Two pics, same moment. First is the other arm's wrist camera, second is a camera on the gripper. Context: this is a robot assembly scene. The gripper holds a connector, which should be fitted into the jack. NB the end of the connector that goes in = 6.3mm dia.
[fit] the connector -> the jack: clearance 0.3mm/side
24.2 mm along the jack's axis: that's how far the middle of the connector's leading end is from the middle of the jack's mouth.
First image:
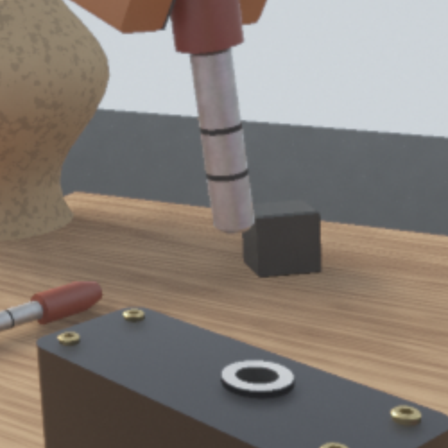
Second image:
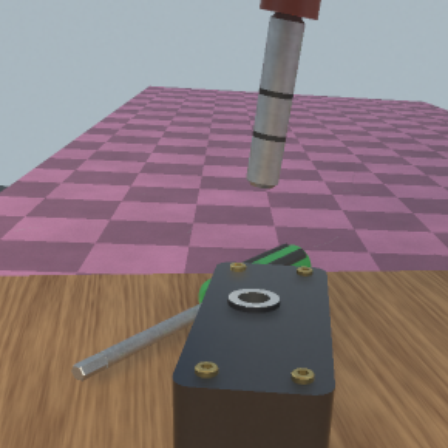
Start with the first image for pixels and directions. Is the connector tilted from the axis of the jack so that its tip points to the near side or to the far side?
far side
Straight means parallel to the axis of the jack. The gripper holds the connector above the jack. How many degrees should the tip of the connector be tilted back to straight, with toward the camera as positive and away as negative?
+5°
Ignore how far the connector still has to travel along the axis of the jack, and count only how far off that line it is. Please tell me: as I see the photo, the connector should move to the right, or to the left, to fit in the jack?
To the right
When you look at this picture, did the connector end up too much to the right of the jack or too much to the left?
left
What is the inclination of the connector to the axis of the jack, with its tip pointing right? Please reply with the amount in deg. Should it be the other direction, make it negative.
5
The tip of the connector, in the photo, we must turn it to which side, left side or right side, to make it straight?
left
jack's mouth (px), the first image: (257, 375)
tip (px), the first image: (234, 228)
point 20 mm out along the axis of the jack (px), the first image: (251, 256)
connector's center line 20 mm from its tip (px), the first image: (218, 108)
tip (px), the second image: (261, 185)
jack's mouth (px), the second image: (254, 297)
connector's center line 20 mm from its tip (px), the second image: (278, 75)
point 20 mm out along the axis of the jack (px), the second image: (257, 204)
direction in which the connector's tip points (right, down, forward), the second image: [-0.17, 0.88, 0.45]
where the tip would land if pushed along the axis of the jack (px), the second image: (256, 302)
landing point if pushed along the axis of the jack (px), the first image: (241, 371)
